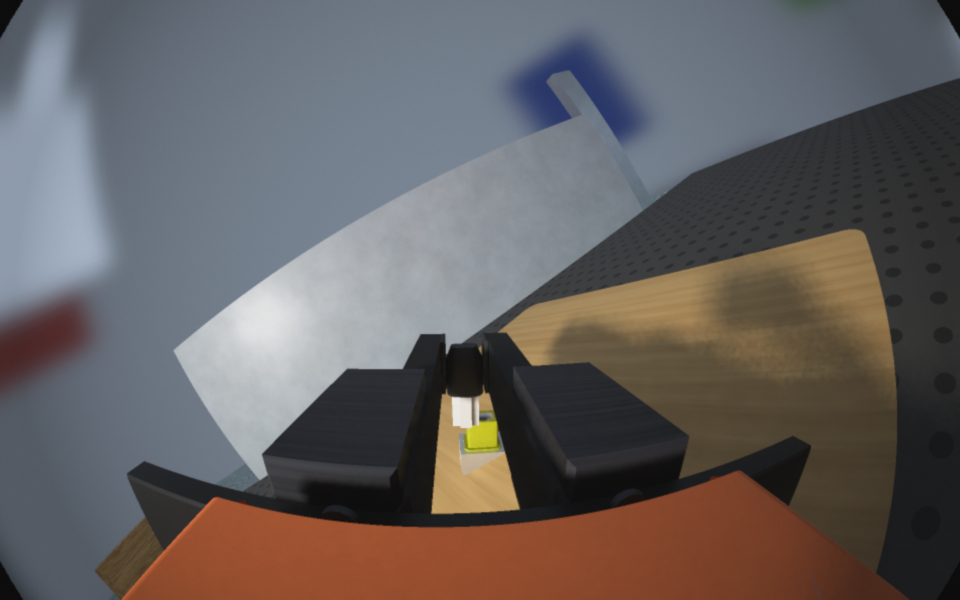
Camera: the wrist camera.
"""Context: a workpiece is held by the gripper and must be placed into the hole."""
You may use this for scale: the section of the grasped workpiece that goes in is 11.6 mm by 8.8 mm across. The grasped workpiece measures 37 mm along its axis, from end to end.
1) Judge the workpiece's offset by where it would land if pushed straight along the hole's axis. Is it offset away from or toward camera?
Toward
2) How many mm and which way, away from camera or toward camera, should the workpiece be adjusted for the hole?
32.9 mm away from the camera.
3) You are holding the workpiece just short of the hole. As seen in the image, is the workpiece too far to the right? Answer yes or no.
No
